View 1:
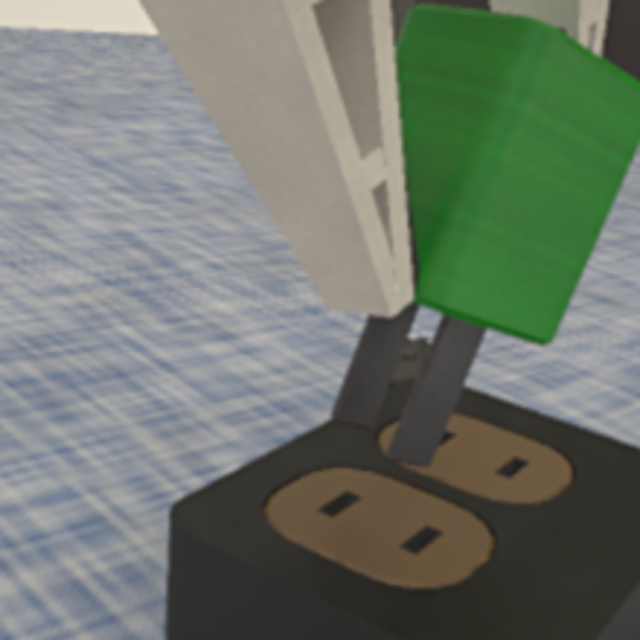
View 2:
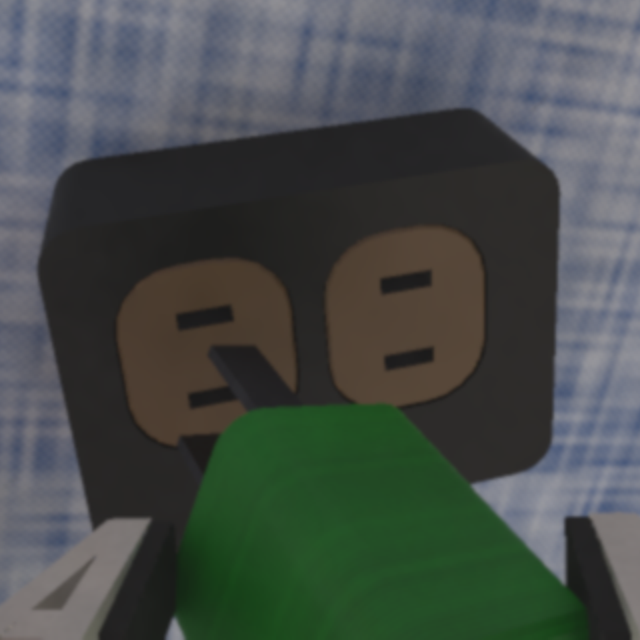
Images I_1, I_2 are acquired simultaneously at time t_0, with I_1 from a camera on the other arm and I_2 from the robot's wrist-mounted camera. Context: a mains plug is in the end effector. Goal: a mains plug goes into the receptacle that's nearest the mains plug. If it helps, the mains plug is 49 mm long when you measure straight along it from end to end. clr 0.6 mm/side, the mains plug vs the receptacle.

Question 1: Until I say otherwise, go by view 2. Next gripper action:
Tilt the mains plug's rear end 17.8° left and 5.5° toward the camera, pivoting on its leading end. Roll it 24.7° counterclockwise, as seen from its rear end. Shift the mains plug 2 mm away from the camera. Then guide it straight in.
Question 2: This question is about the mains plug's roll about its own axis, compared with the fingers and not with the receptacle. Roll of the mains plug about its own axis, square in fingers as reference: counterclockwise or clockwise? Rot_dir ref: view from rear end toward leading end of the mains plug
clockwise
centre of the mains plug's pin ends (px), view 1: (377, 443)
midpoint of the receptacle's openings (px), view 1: (379, 521)
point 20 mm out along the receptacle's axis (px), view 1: (402, 380)
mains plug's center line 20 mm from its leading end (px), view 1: (437, 293)
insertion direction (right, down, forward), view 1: [-0.12, 0.87, 0.49]
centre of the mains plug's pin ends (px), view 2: (214, 393)
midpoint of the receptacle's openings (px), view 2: (210, 357)
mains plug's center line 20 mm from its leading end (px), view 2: (291, 505)
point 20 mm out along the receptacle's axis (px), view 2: (225, 456)
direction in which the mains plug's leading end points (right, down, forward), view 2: [-0.51, -0.36, 0.78]
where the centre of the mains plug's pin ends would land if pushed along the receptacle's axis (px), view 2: (207, 345)
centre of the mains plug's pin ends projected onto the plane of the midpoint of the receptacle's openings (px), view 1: (366, 515)
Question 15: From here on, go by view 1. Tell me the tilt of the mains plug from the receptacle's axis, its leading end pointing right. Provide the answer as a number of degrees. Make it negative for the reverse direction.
-12.7
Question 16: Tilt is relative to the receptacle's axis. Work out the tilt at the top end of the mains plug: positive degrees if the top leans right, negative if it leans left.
+12.7°
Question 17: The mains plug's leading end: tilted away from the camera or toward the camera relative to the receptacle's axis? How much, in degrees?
13.8° toward
